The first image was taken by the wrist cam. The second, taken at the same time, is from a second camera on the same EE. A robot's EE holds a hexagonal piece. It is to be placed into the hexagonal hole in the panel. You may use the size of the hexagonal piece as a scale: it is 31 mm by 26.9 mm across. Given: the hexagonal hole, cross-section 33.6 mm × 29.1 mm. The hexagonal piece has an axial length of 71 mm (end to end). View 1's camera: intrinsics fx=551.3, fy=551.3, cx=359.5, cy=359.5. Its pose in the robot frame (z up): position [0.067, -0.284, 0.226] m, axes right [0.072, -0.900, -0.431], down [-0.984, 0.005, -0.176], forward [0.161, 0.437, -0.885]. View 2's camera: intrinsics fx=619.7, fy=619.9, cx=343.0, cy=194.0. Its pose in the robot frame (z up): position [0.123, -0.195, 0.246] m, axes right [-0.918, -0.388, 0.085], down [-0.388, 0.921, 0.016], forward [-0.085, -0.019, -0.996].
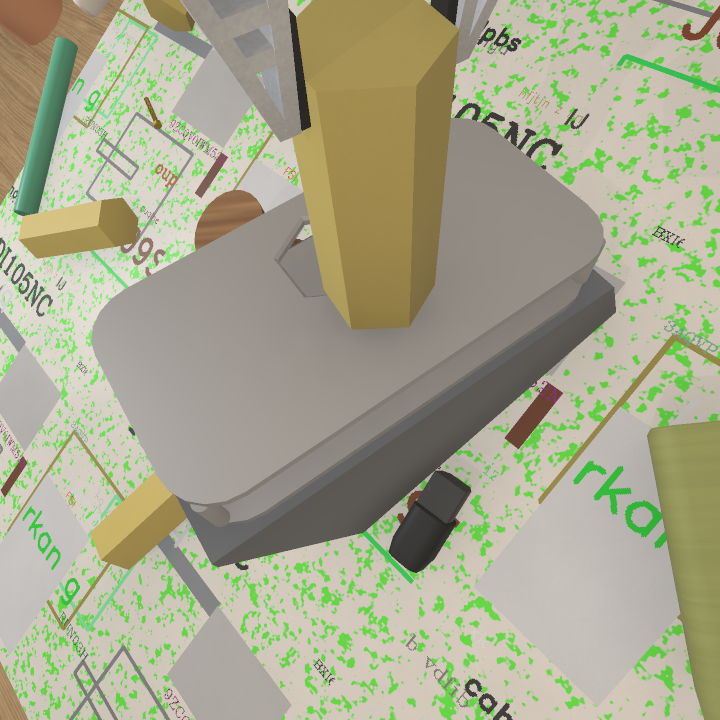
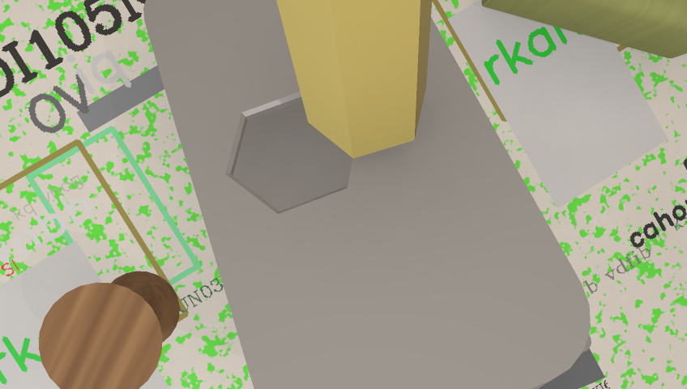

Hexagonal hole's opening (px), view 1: (332, 252)
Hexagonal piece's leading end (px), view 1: (379, 287)
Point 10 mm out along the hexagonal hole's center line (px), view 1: (328, 229)
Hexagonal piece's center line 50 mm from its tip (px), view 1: (370, 141)
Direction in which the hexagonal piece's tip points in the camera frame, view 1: [0.06, 0.47, 0.88]
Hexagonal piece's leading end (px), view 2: (367, 104)
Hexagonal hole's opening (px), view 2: (292, 148)
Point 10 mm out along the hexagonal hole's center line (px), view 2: (285, 128)
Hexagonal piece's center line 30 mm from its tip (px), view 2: (360, 25)
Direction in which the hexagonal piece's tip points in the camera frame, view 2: [0.08, 0.41, 0.91]
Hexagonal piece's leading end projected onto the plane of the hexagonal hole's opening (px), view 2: (368, 113)
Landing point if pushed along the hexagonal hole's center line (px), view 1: (379, 295)
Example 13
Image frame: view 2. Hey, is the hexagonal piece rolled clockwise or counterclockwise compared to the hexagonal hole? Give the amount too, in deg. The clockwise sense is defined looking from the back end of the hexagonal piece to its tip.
Clockwise, 4°
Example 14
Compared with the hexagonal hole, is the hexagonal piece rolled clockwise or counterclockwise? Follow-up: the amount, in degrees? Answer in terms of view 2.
Clockwise, 4°
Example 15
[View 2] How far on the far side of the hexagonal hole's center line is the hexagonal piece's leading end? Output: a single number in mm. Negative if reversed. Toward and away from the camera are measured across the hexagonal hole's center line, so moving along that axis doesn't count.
6.0
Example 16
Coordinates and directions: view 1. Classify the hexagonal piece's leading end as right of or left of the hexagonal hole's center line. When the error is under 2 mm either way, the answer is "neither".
Right
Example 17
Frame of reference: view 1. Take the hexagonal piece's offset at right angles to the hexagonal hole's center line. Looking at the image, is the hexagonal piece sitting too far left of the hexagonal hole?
No
